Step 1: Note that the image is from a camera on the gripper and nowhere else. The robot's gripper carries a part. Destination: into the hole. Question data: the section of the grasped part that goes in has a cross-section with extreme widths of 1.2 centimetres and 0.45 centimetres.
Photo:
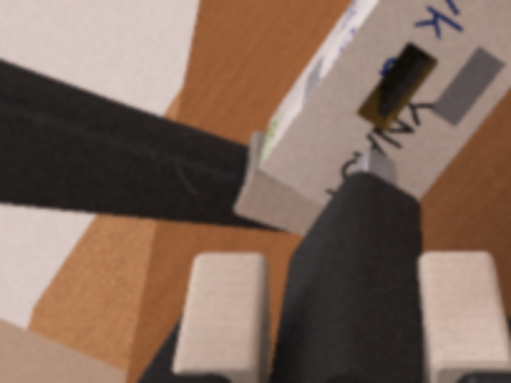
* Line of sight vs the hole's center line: 23 deg
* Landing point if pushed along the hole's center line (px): (360, 164)
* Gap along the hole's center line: 6.9 mm

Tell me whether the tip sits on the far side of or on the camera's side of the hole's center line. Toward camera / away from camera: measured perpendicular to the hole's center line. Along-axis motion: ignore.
Far side
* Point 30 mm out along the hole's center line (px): (393, 198)
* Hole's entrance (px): (397, 87)
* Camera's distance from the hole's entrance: 15.6 cm
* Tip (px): (358, 188)

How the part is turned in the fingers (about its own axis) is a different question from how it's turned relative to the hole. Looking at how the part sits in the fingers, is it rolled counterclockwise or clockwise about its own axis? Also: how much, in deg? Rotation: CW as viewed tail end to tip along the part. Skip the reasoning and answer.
32 deg clockwise
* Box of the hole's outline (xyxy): [354, 40, 440, 132]
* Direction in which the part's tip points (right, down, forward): [0.06, -0.48, 0.87]
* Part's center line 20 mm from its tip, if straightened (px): (351, 270)

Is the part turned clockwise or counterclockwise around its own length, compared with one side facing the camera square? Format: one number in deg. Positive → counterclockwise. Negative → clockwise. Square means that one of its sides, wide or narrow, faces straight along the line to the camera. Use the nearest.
-27
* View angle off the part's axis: 28 deg
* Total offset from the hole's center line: 12.2 mm
